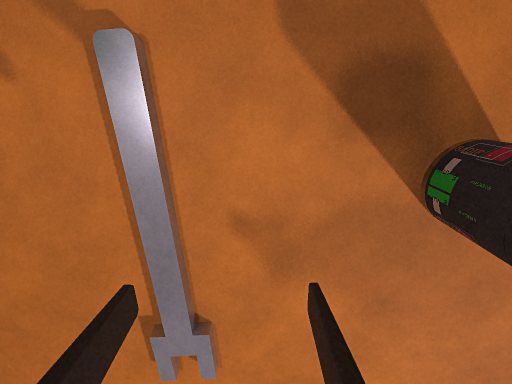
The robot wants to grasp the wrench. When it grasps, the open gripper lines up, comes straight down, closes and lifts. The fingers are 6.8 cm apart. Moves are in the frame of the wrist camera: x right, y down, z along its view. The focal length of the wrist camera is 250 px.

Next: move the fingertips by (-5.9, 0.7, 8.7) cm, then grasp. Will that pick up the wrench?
No

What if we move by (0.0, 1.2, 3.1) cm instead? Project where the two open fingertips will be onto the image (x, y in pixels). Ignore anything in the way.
(165, 294) and (295, 293)

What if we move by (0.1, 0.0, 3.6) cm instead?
(170, 269) and (296, 268)

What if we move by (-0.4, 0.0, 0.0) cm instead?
(125, 297) and (296, 295)

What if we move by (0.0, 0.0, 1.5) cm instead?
(152, 283) and (301, 281)

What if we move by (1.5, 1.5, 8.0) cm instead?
(211, 271) and (306, 270)
